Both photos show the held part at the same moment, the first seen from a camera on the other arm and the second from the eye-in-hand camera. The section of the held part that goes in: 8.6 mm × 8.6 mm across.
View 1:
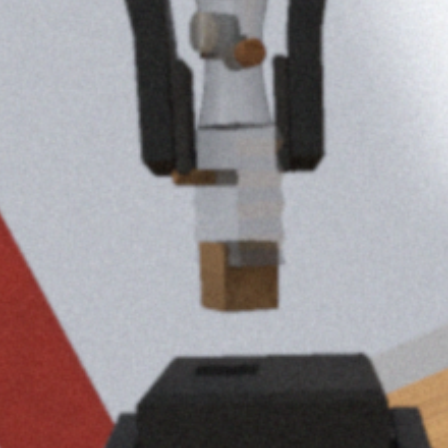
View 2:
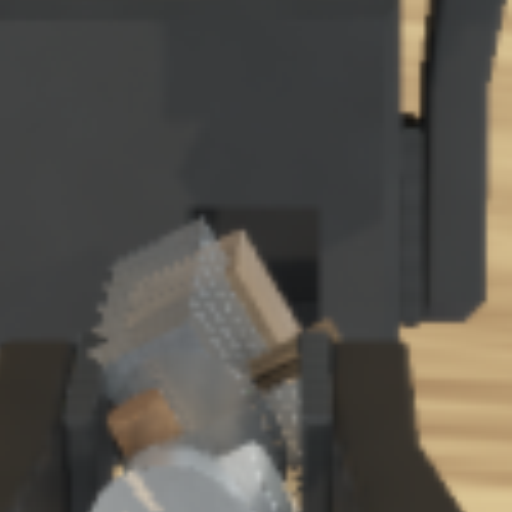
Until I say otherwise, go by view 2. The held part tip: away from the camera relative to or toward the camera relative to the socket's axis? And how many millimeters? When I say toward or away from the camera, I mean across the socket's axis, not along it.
Toward, 0.2 mm
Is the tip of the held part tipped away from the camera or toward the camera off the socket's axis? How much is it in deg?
0°
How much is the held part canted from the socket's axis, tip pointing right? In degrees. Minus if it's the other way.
1
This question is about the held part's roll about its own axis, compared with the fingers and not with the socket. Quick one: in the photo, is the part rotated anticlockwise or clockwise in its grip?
It's rotated anticlockwise in its grip.
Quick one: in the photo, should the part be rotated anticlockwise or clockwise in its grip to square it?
It should be rotated clockwise in its grip.
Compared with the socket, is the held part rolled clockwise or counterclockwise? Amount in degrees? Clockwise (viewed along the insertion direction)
Counterclockwise, 29°
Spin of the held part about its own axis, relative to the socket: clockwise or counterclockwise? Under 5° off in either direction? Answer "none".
Counterclockwise
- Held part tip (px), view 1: x=239, y=308
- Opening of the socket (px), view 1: x=226, y=370
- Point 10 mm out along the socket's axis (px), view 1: x=223, y=302
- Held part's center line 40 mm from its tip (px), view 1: x=232, y=12
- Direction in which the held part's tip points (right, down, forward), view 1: [0.02, 0.97, 0.25]
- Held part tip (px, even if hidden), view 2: x=217, y=306
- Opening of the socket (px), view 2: x=254, y=270
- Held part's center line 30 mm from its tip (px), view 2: x=195, y=474
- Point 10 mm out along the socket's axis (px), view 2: x=251, y=316
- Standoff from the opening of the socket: 9.0 mm
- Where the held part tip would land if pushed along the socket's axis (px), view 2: x=222, y=265
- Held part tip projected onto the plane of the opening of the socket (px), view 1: x=242, y=370
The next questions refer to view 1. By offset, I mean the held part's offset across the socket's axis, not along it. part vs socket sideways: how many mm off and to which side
2.3 mm, right
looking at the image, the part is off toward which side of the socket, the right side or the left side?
the right side
